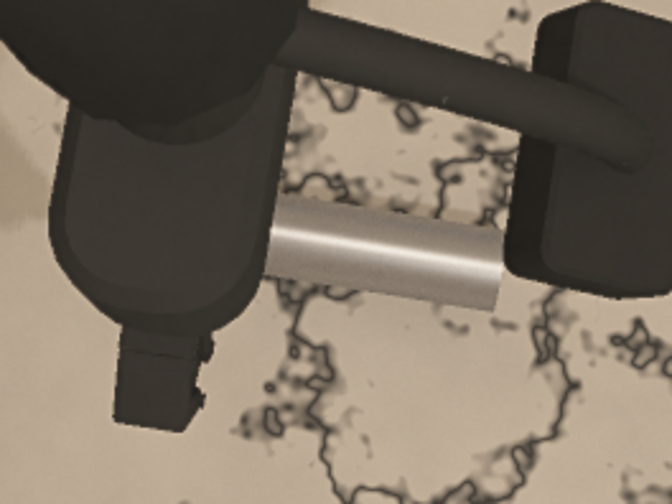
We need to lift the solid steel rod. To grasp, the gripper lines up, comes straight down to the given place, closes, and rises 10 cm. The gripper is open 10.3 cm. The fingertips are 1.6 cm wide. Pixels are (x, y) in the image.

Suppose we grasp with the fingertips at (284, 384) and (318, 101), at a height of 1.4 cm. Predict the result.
It's held firmly, and lifts cleanly.
